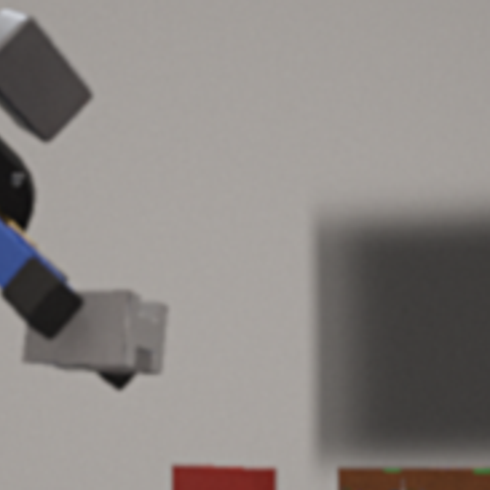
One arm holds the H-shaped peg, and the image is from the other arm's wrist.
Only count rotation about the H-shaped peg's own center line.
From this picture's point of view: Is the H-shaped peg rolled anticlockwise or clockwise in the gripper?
anticlockwise
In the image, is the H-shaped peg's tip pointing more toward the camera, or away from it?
toward
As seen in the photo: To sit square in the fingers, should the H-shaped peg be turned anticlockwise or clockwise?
clockwise
